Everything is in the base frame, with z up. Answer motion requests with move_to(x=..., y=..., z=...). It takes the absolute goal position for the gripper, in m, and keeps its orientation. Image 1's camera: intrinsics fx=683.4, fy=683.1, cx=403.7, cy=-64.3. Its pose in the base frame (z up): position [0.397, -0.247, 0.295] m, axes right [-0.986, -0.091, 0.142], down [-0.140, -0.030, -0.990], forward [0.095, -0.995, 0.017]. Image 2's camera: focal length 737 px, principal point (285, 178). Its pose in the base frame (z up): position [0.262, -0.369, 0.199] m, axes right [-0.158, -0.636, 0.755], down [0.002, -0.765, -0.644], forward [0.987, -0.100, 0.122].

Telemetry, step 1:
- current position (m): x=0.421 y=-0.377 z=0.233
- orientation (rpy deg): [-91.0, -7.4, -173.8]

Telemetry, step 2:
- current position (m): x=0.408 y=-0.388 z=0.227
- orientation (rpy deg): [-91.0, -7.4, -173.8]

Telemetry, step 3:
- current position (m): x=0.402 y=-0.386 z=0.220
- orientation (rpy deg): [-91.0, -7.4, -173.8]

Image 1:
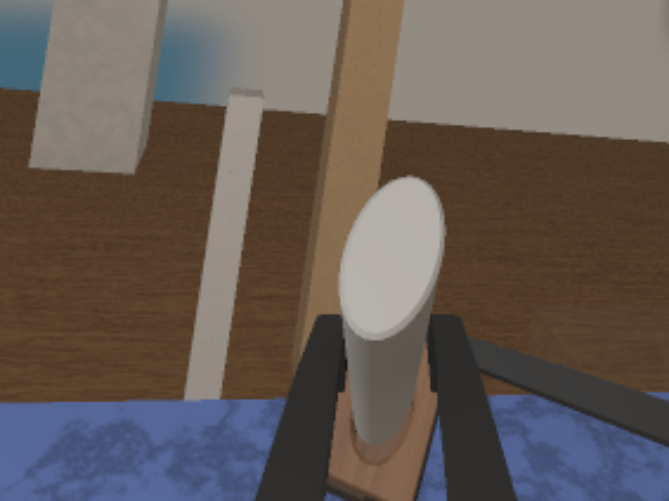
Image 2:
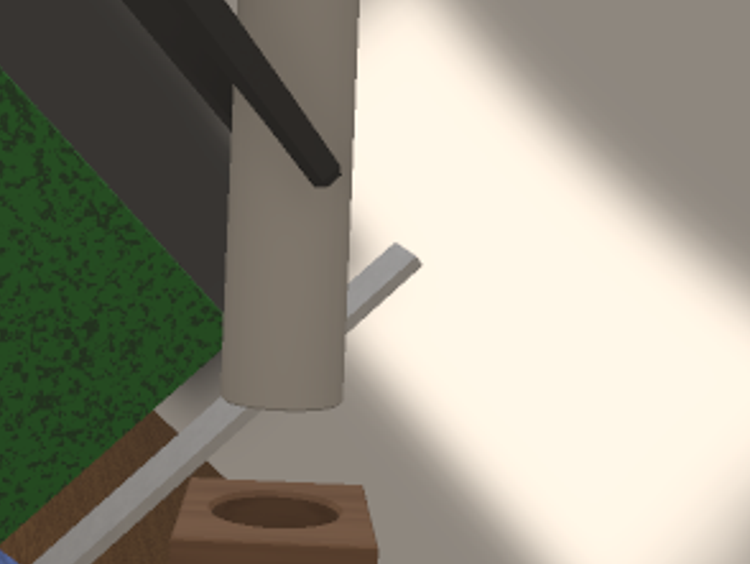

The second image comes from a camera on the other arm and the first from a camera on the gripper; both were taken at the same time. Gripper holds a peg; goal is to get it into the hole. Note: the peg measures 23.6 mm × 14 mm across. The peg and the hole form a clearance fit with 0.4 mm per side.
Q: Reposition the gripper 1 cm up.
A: move_to(x=0.402, y=-0.386, z=0.230)
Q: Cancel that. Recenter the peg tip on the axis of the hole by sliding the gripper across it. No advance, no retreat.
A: move_to(x=0.402, y=-0.386, z=0.220)
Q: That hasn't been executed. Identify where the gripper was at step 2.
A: x=0.408 y=-0.388 z=0.227
